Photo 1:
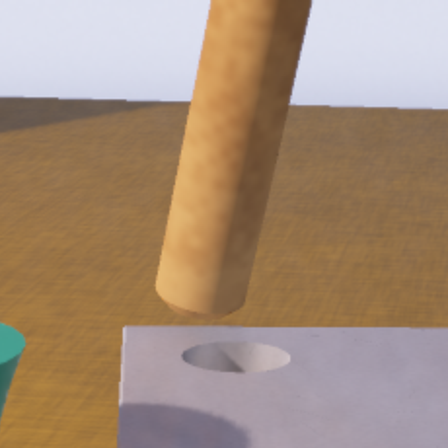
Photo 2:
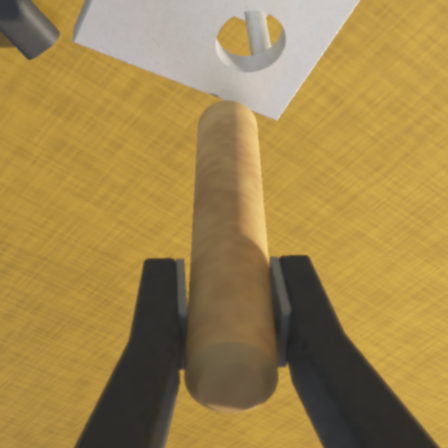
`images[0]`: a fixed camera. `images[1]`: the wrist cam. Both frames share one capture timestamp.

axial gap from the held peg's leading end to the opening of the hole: 1.9 mm
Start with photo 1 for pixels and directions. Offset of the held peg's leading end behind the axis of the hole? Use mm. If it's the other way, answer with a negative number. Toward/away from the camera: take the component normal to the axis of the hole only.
19.4
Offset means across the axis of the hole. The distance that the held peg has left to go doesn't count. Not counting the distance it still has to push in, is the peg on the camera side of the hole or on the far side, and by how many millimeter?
On the far side, 19.4 mm.
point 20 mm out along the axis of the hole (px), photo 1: (240, 210)
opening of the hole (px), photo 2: (250, 42)
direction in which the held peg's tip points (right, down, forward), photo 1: [-0.14, 0.85, 0.51]
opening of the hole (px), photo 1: (236, 356)
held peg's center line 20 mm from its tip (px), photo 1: (224, 177)
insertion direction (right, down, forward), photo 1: [0.01, 0.94, 0.35]
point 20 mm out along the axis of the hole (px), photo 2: (259, 99)
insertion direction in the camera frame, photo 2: [-0.03, -0.74, 0.67]
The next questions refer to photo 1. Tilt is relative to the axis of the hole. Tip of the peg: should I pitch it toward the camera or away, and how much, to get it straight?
Toward, 10.0°
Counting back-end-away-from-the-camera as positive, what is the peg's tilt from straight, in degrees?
-10.0 degrees
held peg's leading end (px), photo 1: (197, 305)
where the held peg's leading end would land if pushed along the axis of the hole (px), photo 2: (226, 119)
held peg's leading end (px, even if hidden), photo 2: (227, 124)
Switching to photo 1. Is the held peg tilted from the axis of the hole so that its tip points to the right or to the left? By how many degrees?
9.8 degrees left
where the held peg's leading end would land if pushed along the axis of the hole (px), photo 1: (197, 318)
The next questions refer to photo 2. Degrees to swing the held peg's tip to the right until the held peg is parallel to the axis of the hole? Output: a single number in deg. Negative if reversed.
-1.8
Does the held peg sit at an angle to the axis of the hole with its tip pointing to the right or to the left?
right
